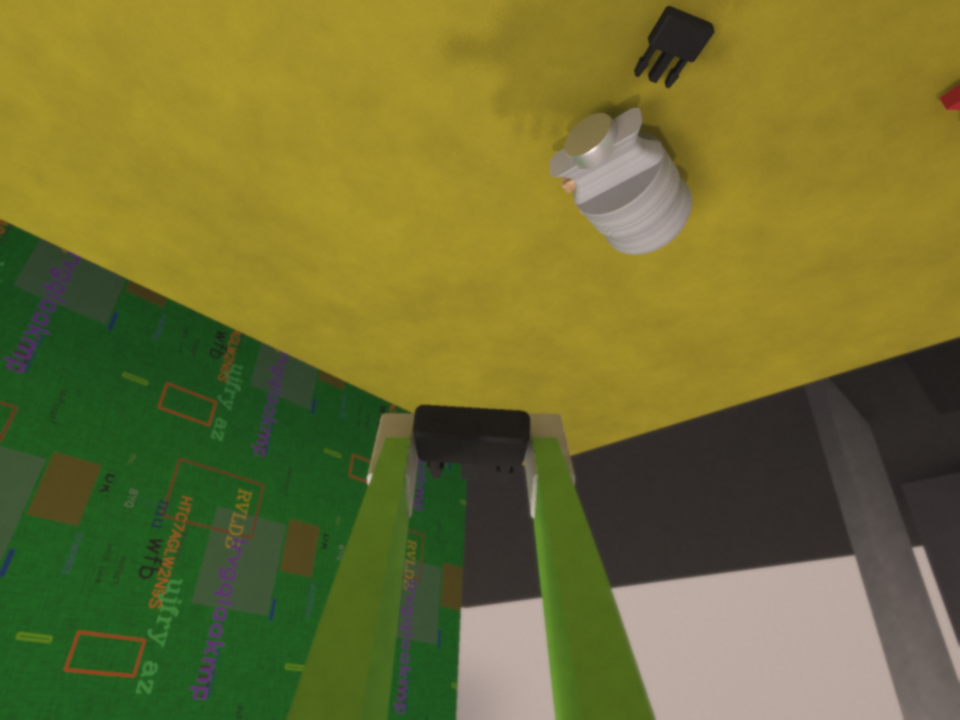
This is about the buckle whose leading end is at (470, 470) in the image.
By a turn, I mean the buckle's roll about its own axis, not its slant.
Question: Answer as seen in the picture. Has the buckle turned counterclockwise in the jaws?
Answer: no

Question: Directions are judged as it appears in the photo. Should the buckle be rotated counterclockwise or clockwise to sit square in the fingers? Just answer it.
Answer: counterclockwise

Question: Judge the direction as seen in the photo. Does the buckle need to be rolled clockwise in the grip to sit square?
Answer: no

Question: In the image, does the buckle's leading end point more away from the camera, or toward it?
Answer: away

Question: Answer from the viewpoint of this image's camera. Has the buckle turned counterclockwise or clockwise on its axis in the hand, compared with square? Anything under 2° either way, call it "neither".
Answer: clockwise
